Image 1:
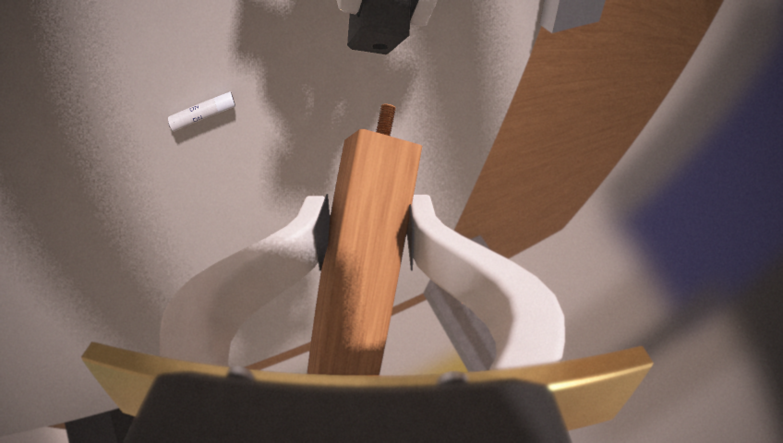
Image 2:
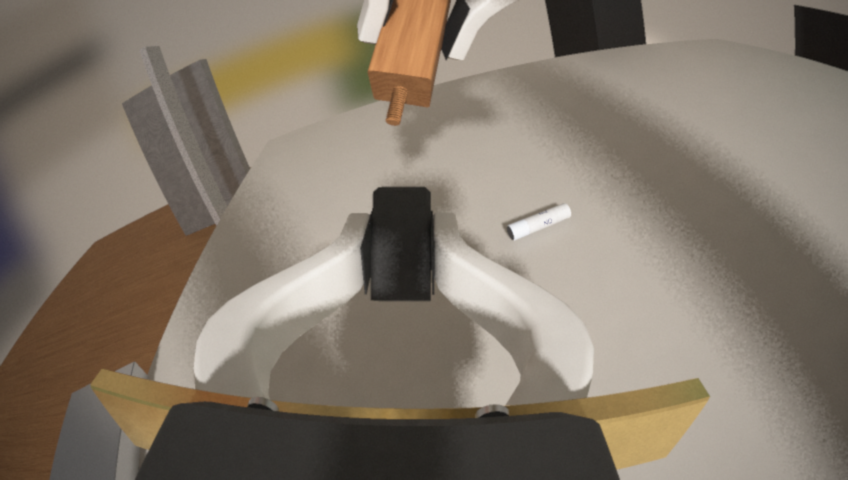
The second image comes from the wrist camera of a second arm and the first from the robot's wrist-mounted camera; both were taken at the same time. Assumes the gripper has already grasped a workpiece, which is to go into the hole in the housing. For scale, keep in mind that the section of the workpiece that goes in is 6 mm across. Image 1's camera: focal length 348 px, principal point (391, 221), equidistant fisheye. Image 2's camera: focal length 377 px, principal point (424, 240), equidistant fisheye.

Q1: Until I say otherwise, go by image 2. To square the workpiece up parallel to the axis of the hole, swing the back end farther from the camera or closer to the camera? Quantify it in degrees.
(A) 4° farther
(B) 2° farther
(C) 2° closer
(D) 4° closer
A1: A
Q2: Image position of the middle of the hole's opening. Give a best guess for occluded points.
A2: (397, 197)
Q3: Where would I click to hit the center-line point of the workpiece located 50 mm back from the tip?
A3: (416, 23)
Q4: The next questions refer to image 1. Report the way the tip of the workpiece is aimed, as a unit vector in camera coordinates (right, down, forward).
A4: [0.18, -0.98, 0.02]
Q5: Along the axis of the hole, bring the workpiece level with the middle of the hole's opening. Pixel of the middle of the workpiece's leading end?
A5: (390, 41)
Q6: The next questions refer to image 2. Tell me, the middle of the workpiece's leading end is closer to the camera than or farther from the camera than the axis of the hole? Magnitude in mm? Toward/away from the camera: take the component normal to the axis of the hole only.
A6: Closer, 7 mm
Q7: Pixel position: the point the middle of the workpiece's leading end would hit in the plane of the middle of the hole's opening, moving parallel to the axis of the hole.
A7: (390, 191)
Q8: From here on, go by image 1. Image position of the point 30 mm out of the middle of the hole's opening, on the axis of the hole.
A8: (377, 114)
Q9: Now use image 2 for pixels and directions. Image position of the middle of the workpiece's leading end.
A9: (392, 122)
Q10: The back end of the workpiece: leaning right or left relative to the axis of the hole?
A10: Right
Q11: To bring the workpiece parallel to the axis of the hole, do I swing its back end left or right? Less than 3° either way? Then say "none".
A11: Left
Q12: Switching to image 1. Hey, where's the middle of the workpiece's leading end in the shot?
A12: (388, 106)
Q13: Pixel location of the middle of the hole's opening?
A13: (379, 47)
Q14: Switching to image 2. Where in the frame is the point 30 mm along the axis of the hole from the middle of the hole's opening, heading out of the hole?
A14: (399, 126)
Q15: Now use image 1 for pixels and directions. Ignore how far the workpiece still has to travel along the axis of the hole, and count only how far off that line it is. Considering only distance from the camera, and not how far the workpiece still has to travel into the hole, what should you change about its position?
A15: Move it farther from the camera
